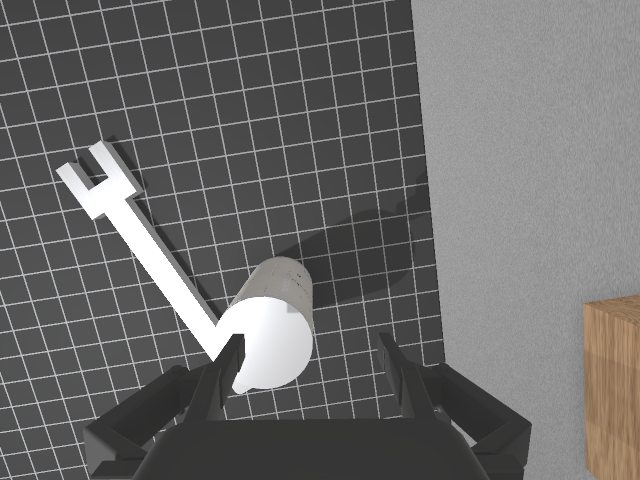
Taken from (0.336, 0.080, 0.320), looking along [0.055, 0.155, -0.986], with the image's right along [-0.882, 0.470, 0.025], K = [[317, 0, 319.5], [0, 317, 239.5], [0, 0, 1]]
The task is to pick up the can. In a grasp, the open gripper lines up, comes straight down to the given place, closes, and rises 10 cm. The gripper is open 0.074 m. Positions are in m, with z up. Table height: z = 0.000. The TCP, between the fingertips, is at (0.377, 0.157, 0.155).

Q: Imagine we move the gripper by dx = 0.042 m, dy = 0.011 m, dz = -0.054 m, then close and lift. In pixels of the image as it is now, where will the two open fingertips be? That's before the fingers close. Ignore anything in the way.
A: (217, 347) and (318, 346)

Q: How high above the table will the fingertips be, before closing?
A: 0.101 m

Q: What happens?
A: It's held firmly, and lifts cleanly.

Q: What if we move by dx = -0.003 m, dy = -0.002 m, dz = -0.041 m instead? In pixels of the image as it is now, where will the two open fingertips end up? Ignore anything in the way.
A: (259, 311) and (367, 311)

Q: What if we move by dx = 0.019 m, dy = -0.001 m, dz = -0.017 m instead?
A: (222, 345) and (343, 344)

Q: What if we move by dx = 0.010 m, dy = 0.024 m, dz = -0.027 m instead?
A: (258, 361) and (371, 361)

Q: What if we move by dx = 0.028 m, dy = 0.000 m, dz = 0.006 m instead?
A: (198, 373) and (334, 372)

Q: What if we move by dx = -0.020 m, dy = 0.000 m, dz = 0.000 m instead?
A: (275, 329) and (408, 328)

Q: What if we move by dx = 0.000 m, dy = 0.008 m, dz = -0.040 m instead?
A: (263, 326) and (371, 326)

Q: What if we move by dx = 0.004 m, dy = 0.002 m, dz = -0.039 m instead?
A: (253, 322) and (361, 321)

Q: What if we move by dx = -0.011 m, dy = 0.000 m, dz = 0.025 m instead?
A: (253, 361) and (407, 359)
